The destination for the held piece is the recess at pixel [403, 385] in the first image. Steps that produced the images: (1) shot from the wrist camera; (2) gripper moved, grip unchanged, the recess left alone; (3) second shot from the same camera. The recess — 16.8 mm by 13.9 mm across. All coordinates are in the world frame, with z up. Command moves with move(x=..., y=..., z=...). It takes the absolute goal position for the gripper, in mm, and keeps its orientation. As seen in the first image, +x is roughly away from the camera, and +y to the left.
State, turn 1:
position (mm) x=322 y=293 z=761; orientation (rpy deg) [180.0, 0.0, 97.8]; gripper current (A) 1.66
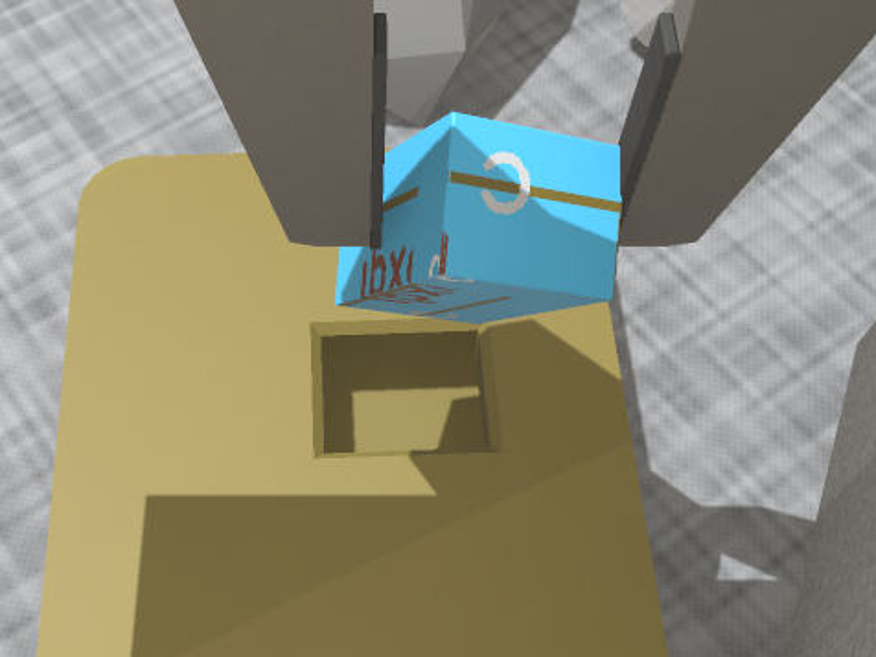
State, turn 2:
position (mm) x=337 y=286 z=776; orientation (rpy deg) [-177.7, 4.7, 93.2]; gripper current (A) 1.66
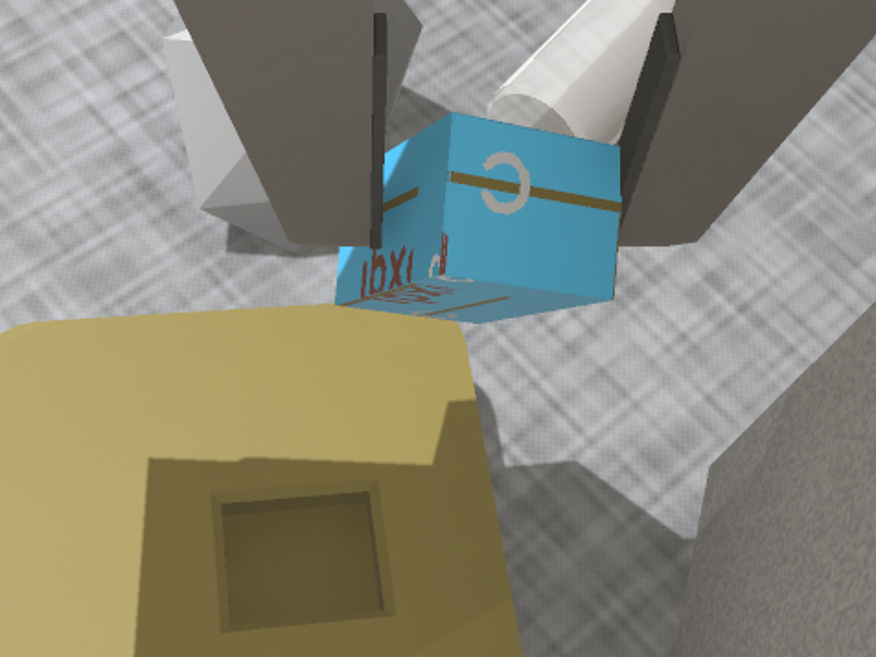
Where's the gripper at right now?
x=337 y=286 z=776
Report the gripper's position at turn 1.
x=322 y=293 z=761
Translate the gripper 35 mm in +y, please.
move(x=337, y=321, z=776)
